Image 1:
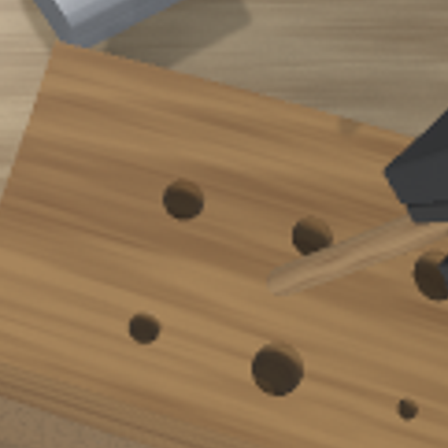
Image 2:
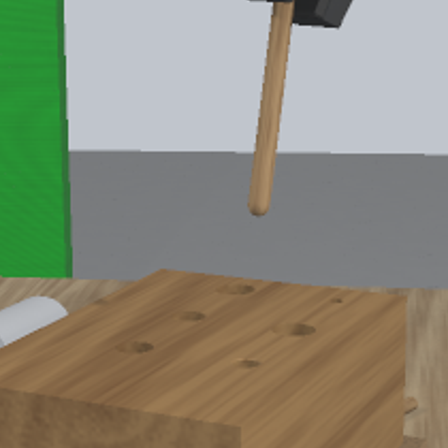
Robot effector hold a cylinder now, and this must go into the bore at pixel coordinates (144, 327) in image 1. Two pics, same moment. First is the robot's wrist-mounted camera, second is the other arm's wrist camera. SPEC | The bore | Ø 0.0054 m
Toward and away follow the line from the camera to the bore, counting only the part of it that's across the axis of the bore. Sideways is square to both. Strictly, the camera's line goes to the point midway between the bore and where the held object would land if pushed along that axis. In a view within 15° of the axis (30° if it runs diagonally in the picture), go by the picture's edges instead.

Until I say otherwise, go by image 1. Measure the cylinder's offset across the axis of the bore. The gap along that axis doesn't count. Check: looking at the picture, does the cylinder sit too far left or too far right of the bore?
Too far right
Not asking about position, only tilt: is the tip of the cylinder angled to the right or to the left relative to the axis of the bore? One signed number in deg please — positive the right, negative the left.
-25
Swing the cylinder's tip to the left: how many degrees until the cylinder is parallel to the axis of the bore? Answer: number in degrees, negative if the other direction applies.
-25
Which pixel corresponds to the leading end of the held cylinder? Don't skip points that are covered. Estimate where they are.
(272, 284)
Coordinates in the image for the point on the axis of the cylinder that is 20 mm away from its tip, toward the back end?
(355, 253)
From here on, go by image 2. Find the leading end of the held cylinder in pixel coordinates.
(257, 215)
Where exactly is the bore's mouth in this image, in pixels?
(245, 363)
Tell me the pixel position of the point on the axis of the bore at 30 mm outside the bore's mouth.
(245, 208)
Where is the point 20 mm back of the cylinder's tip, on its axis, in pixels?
(269, 119)
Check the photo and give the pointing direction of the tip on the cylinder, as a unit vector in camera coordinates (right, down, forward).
[-0.13, 0.98, -0.18]
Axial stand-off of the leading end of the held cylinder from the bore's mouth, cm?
2.5 cm
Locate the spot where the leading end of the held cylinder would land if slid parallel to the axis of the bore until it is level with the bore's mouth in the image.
(257, 335)
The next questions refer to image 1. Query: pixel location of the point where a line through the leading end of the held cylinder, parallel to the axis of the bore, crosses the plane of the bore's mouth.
(249, 329)
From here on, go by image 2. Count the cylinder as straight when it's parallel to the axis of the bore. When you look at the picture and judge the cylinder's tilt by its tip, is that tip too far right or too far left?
The tip is too far left.
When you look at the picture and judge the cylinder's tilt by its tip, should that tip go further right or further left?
The tip should go further right.
